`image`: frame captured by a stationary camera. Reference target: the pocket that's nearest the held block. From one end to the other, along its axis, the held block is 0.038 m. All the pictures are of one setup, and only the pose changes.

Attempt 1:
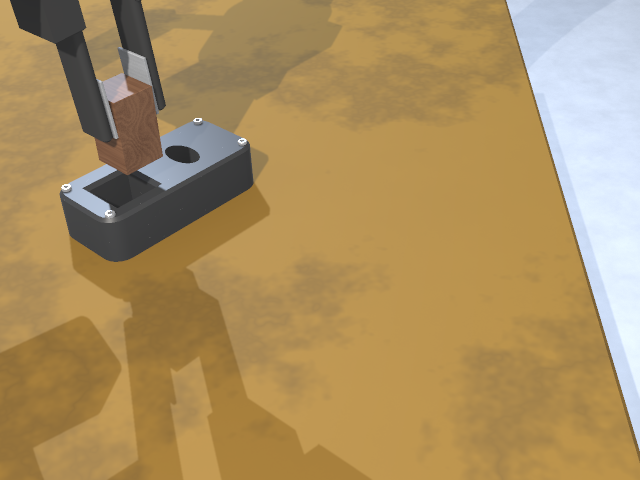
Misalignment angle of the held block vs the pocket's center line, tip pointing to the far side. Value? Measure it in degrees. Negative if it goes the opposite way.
0.0
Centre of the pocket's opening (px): (122, 186)
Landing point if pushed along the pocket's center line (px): (135, 179)
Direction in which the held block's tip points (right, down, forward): [0.04, 0.80, 0.59]
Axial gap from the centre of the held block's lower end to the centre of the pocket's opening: 11.9 mm

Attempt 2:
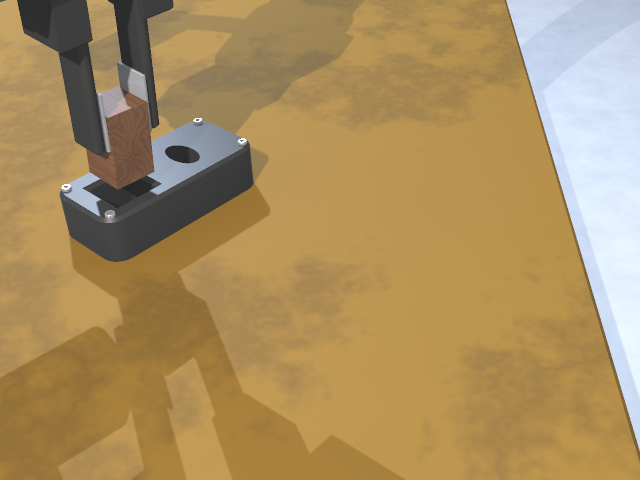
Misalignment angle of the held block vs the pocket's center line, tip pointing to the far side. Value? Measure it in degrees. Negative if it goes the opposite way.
+1.1
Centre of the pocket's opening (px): (122, 186)
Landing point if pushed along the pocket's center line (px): (125, 187)
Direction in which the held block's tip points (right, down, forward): [-0.02, 0.80, 0.60]
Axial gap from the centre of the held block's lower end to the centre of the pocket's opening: 8.5 mm
